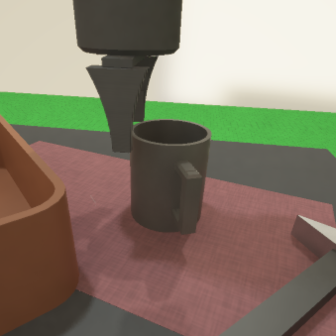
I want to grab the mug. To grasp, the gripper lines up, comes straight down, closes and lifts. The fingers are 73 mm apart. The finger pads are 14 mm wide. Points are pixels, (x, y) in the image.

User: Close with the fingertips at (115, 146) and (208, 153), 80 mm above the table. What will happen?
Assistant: It slips out as the fingers close.
